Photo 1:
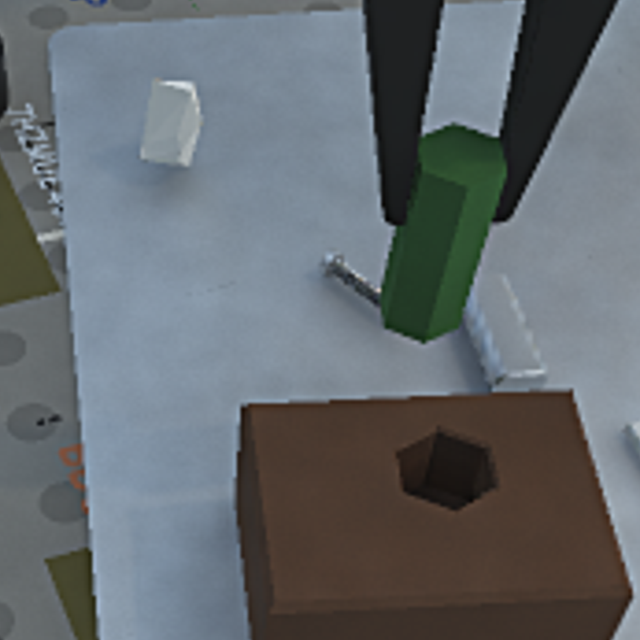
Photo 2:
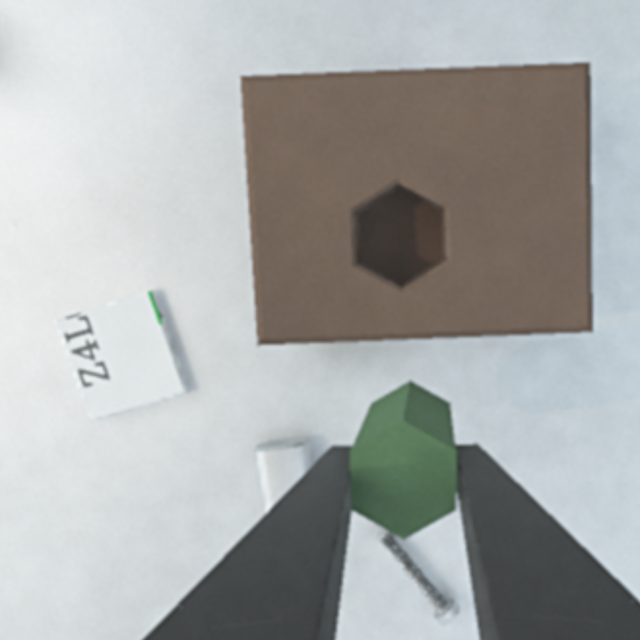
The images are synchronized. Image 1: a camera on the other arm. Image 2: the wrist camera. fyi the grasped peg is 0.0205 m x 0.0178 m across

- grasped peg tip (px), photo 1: (418, 312)
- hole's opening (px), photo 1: (445, 467)
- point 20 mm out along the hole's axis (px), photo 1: (463, 401)
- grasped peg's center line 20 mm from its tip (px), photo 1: (437, 242)
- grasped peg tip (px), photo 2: (410, 425)
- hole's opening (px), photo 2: (400, 235)
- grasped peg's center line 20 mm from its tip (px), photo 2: (407, 447)
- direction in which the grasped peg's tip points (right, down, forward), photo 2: [0.03, -0.09, 1.00]
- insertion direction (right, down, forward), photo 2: [0.00, -0.12, 0.99]
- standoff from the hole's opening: 7.2 mm
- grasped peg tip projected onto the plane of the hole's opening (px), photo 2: (410, 417)
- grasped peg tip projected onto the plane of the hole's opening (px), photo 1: (413, 336)
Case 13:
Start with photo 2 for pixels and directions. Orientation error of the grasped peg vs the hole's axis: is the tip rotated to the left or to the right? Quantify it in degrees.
2° right
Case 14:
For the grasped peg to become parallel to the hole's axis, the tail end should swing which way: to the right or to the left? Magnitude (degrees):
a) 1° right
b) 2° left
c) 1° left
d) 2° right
d
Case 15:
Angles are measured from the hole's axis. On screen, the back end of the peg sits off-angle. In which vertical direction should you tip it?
Down
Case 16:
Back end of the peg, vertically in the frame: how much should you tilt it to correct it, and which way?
2°, down
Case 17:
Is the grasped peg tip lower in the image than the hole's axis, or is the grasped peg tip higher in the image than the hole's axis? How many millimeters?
42.1 mm lower
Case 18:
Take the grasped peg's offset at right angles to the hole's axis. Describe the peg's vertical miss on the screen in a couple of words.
Too far down
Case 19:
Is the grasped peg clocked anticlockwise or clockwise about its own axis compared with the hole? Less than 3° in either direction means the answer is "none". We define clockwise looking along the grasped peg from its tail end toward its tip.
none
